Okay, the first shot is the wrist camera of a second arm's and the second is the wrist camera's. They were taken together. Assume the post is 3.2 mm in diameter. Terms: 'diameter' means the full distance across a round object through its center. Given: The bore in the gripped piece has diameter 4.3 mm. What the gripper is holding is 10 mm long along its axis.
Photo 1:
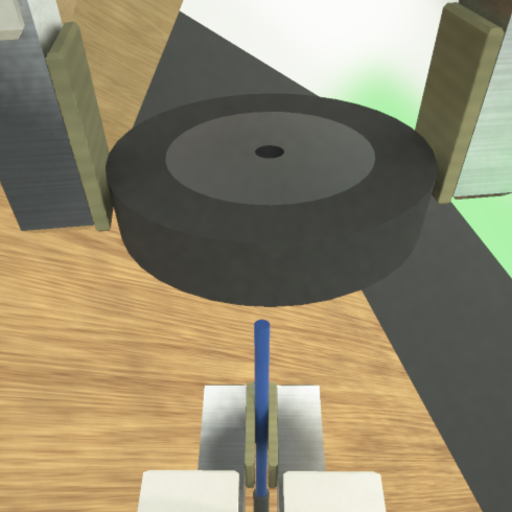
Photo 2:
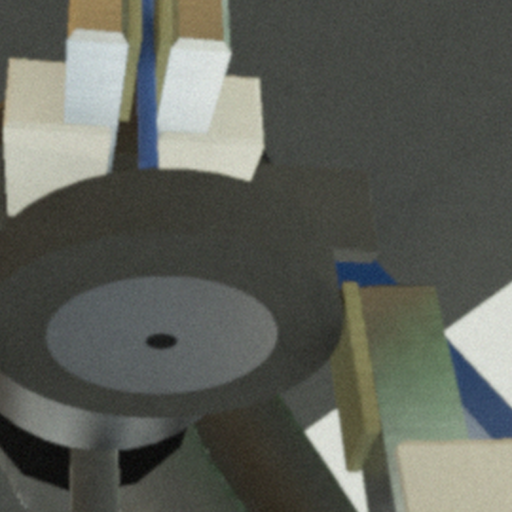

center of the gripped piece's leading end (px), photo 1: (268, 214)
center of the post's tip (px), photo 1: (262, 324)
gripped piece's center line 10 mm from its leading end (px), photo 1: (269, 152)
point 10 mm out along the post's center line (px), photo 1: (262, 280)
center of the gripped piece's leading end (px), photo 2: (160, 278)
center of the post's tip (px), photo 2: (149, 166)
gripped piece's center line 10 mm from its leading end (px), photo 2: (161, 341)
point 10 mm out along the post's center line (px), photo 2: (150, 214)
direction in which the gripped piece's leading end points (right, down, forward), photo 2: [-0.01, -0.84, 0.54]
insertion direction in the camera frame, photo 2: [-0.02, -0.81, 0.59]
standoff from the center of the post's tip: 22.3 mm
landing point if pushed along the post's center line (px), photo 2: (156, 164)
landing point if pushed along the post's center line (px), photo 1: (267, 322)
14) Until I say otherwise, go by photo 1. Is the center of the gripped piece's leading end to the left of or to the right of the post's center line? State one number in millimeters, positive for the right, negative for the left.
1.0
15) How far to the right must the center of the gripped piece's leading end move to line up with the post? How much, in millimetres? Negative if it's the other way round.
-1.0
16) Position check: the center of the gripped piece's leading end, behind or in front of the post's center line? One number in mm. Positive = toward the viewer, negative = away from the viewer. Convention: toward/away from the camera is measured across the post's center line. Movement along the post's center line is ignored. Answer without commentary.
-0.5
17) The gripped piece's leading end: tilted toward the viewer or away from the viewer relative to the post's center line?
away
